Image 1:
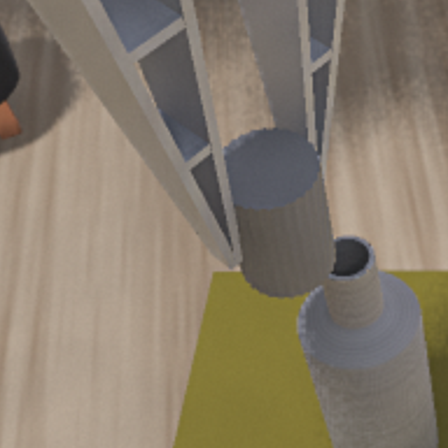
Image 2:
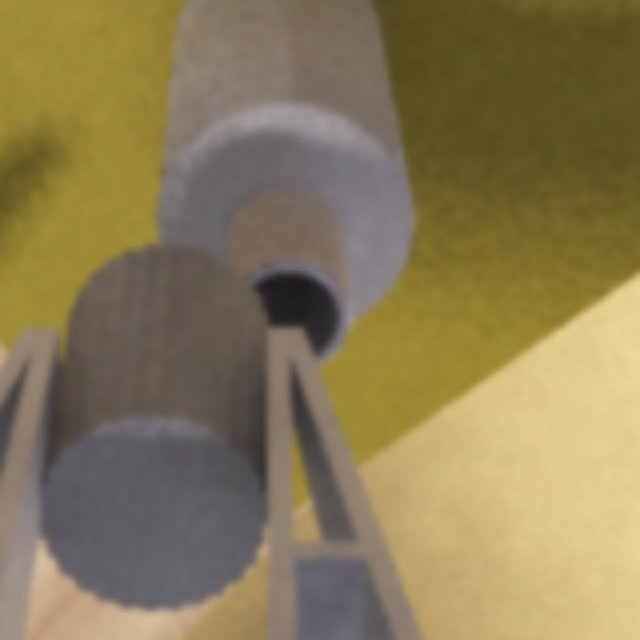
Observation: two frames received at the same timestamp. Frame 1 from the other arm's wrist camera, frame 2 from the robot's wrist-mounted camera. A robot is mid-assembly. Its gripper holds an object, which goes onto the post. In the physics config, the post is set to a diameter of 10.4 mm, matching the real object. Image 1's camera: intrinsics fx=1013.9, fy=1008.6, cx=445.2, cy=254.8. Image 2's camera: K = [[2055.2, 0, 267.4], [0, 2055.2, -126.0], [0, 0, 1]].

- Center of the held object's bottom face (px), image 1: (288, 258)
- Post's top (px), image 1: (345, 257)
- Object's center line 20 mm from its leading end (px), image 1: (270, 183)
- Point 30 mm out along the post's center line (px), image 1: (318, 137)
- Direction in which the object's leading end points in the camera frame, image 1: [0.01, 0.58, 0.82]
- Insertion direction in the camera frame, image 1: [0.06, 0.62, 0.78]
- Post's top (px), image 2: (289, 318)
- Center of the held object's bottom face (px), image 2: (168, 332)
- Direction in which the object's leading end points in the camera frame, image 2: [0.00, -0.32, 0.95]
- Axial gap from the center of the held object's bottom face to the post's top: 7.5 mm
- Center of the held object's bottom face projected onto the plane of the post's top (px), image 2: (172, 289)
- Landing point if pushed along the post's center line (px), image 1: (296, 285)
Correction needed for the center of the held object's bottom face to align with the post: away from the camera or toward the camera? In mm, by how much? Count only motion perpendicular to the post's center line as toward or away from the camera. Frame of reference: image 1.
Away, 3.4 mm
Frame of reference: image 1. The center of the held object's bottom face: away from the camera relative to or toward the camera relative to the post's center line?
Toward
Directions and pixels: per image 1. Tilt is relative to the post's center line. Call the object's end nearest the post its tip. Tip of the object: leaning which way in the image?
Left
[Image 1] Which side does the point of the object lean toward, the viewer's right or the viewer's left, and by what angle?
The viewer's left, 2°
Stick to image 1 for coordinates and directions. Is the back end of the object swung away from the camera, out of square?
No
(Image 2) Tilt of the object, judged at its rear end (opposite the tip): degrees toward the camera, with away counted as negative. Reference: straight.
-4°
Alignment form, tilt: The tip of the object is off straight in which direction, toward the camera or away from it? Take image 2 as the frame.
The tip is off straight by 4° toward the camera.
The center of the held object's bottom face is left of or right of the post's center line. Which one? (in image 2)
Left
